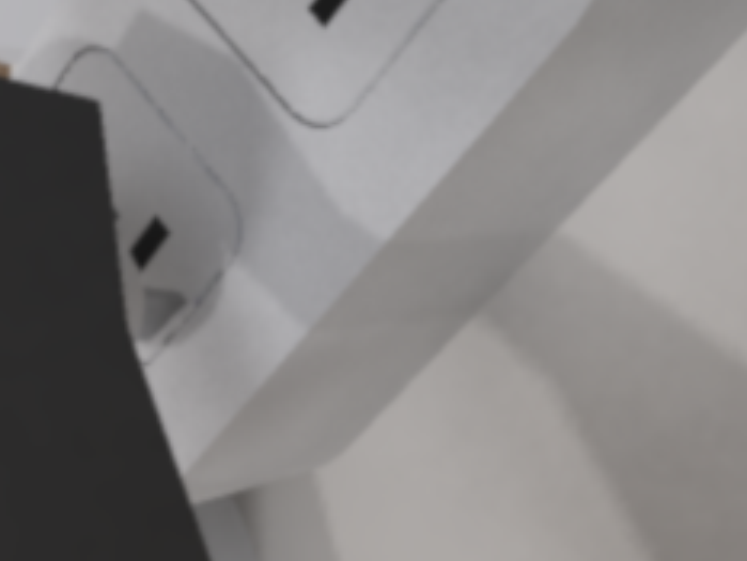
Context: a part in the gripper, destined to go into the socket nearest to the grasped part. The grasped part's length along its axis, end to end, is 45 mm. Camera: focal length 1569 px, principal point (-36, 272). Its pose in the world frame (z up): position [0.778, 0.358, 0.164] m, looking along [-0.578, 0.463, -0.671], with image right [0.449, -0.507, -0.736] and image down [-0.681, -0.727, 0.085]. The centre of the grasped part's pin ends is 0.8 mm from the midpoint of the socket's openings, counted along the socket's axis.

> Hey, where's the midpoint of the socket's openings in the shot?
(112, 206)

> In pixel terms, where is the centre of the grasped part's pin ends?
(132, 273)

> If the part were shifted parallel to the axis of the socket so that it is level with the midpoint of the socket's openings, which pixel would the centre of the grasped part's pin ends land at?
(137, 273)

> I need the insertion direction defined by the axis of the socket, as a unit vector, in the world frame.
[0.00, 0.00, -1.00]

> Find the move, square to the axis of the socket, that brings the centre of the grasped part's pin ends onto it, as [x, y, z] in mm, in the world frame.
[2.7, 7.5, 0.0]

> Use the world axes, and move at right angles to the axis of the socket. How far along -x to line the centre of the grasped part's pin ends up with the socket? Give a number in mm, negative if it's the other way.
-2.7

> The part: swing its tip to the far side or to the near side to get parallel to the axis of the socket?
Near side

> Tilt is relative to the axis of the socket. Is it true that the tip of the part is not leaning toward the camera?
Yes

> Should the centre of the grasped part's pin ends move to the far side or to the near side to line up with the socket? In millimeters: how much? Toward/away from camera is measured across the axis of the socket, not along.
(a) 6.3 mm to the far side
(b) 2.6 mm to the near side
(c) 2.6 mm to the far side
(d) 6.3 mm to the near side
c

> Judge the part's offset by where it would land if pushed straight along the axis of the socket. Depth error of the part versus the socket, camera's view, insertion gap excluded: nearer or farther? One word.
nearer

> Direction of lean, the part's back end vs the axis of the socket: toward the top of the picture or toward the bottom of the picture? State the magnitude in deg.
Up, 8°

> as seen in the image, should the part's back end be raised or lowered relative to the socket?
it should be lowered.

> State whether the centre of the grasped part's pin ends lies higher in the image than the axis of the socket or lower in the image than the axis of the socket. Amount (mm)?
Lower, 7.5 mm

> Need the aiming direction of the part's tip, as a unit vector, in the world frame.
[-0.24, 0.00, -0.97]
